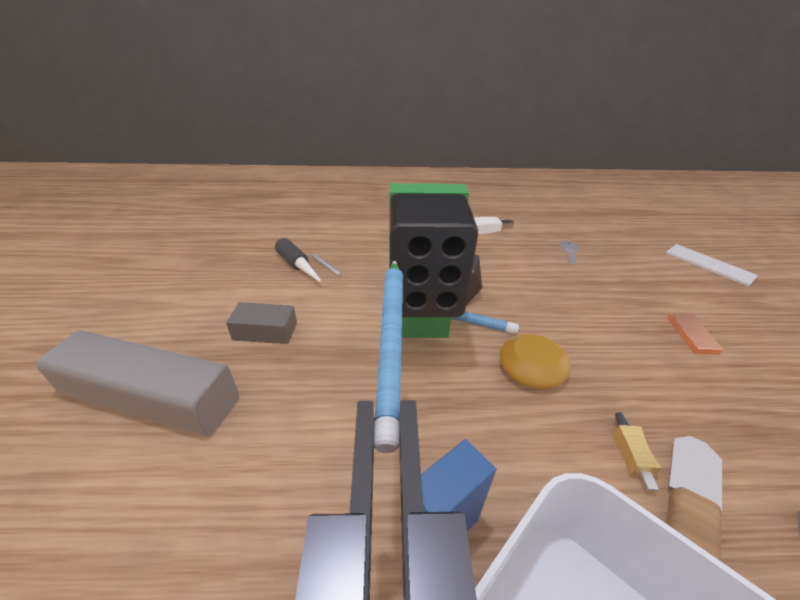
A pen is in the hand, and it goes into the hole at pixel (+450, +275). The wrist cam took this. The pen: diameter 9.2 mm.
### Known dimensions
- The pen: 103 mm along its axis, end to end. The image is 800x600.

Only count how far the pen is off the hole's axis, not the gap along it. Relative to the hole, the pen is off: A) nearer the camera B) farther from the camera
A
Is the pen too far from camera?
No
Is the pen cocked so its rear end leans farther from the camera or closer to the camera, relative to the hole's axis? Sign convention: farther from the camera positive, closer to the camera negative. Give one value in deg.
5
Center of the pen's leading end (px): (394, 261)
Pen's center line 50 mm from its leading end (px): (391, 332)
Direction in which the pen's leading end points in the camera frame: [0.02, -0.70, 0.71]
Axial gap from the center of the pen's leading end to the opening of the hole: 19.7 mm
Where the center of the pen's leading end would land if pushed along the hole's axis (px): (393, 243)
